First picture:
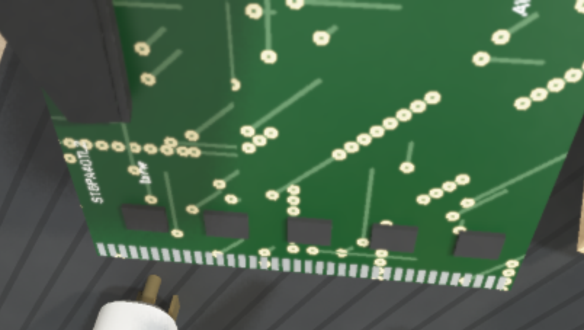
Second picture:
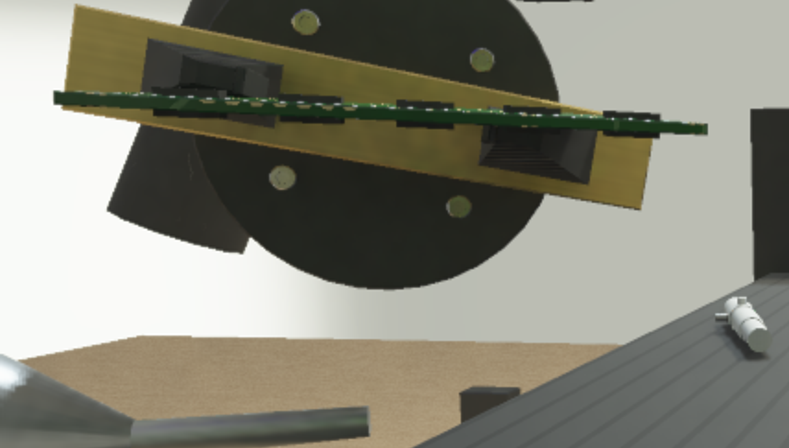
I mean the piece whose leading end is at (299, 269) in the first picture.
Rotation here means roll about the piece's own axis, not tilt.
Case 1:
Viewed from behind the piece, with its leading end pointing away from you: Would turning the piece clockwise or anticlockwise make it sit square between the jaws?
Anticlockwise

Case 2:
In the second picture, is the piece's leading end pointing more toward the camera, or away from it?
Toward

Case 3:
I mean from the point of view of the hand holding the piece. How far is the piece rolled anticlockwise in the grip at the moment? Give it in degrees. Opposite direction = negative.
-8.6

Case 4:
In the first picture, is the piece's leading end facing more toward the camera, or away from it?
Away
